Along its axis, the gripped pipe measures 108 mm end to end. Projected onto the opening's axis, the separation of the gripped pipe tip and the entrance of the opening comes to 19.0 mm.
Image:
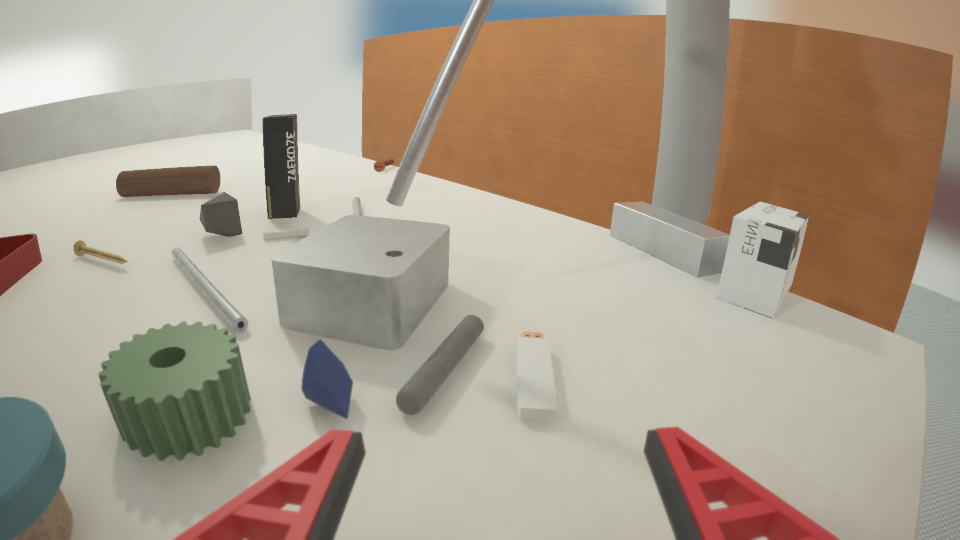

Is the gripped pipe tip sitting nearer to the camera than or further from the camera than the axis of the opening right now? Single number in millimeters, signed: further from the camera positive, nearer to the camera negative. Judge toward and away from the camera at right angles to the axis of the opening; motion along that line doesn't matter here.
2
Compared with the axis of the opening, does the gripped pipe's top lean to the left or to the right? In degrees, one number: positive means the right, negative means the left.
21
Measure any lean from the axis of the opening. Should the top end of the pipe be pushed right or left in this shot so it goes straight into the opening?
Left.
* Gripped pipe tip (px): x=394, y=202
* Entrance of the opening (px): x=394, y=253
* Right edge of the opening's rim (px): x=403, y=253
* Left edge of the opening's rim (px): x=385, y=253
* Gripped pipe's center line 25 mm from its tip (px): x=420, y=139
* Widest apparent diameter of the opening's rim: 18 px
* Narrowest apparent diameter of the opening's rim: 6 px
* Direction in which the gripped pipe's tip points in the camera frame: [-0.41, 0.86, 0.31]
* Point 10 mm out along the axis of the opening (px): x=394, y=227
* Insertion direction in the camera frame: [-0.05, 0.93, 0.37]
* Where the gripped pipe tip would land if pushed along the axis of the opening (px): x=394, y=252
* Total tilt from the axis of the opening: 22 degrees
